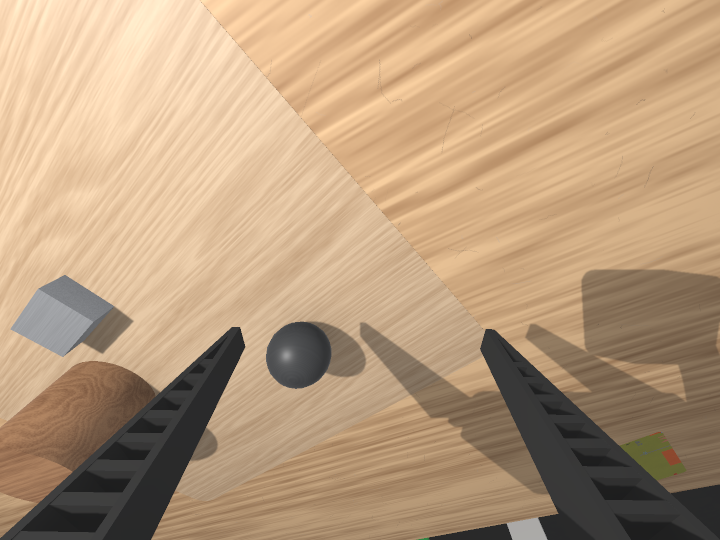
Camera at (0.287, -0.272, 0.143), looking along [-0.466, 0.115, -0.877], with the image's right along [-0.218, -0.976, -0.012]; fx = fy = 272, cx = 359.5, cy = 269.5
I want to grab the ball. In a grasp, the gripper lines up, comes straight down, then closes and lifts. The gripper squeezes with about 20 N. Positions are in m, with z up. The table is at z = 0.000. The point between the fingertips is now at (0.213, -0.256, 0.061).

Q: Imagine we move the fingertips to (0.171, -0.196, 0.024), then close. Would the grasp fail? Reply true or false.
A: false

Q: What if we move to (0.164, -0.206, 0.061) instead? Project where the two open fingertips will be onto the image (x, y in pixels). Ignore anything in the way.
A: (191, 423) and (381, 426)

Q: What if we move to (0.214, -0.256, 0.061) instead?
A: (241, 334) and (482, 336)

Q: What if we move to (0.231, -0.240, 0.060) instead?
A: (183, 304) and (437, 306)

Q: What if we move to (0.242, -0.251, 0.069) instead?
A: (181, 288) and (475, 290)
